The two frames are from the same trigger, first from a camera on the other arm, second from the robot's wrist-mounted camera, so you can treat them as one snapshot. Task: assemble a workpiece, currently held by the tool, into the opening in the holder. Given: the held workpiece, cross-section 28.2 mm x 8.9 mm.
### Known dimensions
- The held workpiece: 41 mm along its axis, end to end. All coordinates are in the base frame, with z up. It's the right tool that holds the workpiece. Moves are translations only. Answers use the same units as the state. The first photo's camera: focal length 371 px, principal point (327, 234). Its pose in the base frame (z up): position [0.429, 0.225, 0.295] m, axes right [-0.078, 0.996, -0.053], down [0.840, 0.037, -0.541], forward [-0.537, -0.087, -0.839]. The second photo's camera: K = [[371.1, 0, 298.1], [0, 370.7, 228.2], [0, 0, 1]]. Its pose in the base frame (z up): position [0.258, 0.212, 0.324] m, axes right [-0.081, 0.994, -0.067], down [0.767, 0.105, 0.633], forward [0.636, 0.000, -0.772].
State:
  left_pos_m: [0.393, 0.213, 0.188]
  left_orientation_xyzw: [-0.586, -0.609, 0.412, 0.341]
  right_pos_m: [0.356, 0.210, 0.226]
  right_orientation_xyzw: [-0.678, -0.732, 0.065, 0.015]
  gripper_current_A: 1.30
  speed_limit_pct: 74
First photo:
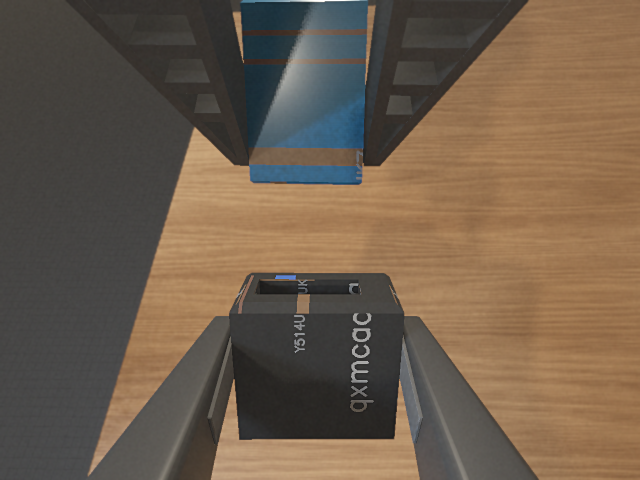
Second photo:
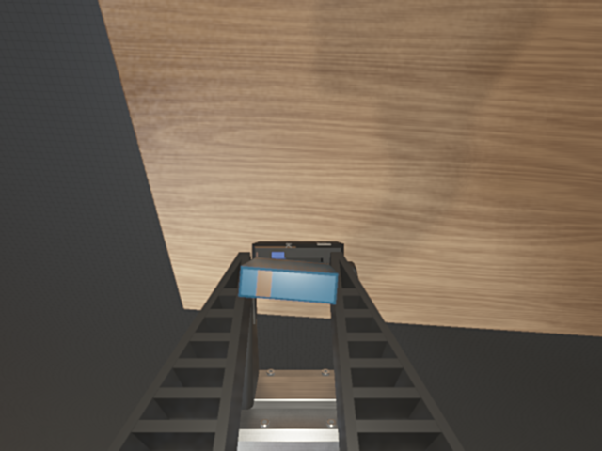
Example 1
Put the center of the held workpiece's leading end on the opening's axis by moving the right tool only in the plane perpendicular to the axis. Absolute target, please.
[0.358, 0.210, 0.227]
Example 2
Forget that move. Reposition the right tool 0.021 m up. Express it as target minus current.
[0.000, 0.000, 0.021]
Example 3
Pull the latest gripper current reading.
1.30 A
